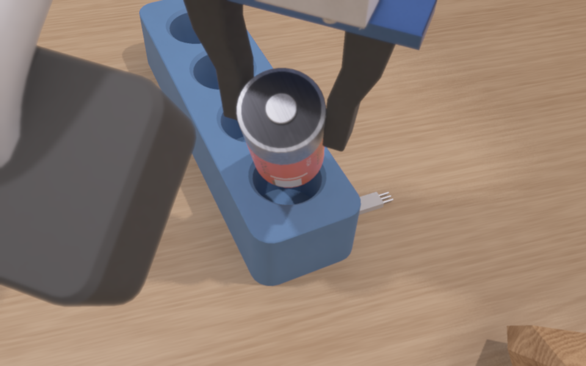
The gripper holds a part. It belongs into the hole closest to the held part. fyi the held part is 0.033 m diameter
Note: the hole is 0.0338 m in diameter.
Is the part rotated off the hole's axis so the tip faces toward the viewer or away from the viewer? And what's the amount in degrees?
away, 28°
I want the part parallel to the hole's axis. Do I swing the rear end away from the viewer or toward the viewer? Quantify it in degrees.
away, 28°
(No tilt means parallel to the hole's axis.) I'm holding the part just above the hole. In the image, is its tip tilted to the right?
Yes
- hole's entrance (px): (287, 174)
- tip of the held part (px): (288, 153)
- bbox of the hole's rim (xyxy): [252, 149, 322, 202]
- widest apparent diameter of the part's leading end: 71 px
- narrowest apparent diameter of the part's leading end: 68 px
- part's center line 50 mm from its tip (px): (282, 118)
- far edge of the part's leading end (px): (289, 119)
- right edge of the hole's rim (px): (322, 176)
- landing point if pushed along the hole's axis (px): (287, 174)
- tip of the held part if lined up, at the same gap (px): (288, 153)
